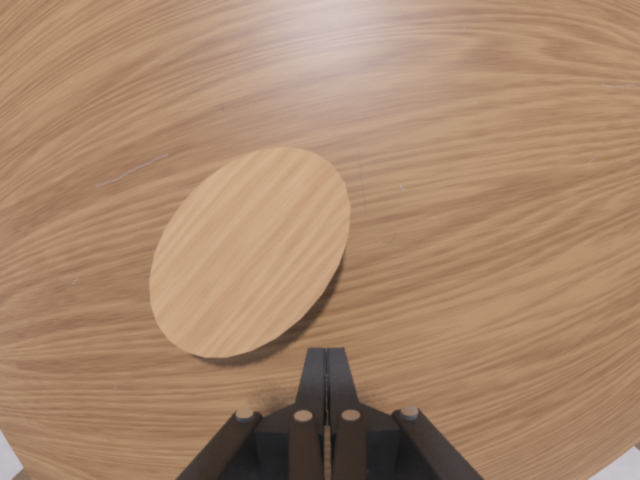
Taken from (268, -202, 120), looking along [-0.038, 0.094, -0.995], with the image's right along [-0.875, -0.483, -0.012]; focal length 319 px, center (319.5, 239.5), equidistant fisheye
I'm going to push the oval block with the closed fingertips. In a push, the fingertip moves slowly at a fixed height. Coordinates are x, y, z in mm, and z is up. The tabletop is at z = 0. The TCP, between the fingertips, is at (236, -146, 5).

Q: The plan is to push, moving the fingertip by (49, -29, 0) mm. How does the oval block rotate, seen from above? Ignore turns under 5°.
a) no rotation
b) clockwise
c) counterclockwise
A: a
